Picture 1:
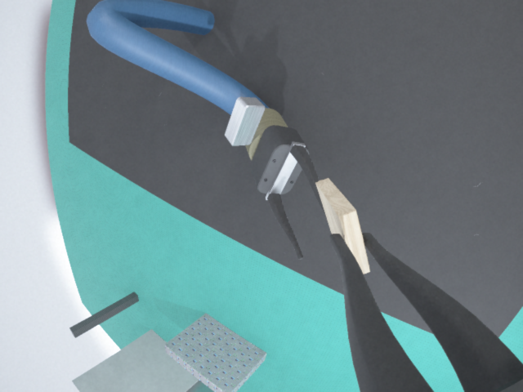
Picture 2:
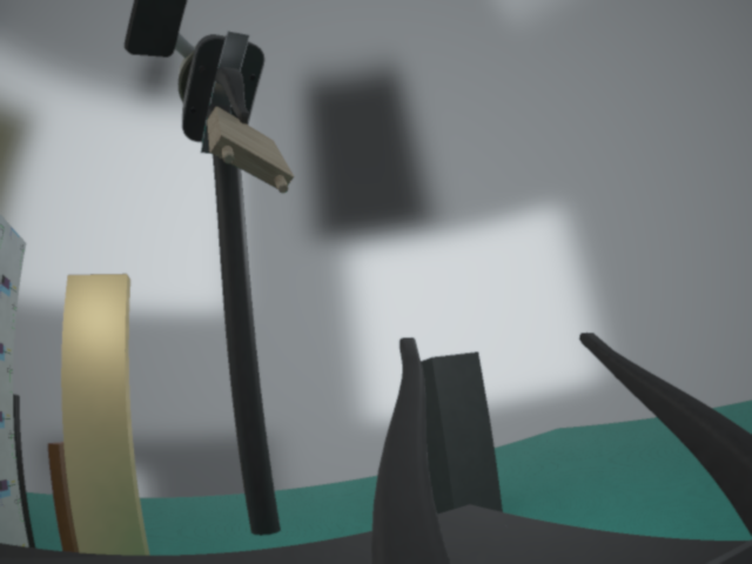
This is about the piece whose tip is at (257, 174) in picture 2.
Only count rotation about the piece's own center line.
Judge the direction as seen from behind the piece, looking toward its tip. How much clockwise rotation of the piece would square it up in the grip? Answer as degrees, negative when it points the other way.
22
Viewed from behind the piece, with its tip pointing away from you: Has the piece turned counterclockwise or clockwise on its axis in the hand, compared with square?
Counterclockwise
